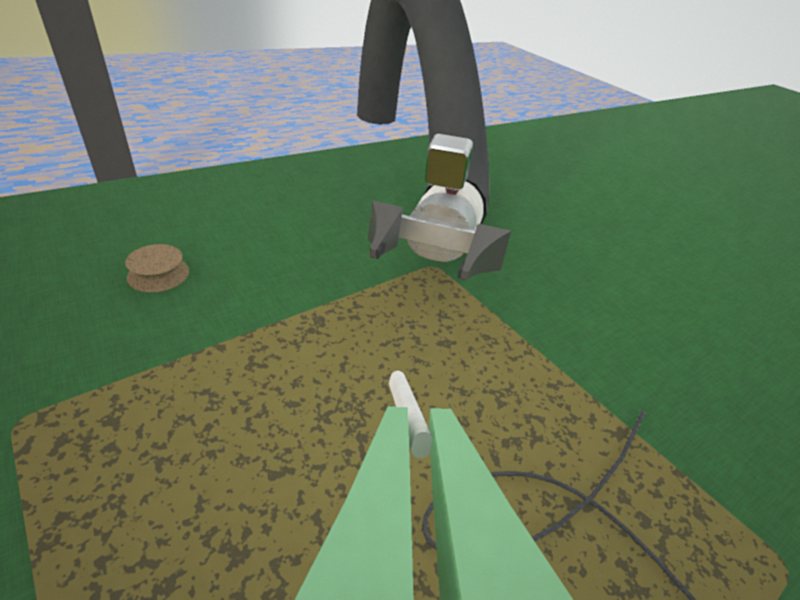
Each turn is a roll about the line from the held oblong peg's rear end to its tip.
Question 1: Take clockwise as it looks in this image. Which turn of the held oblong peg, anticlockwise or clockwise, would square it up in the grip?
Anticlockwise
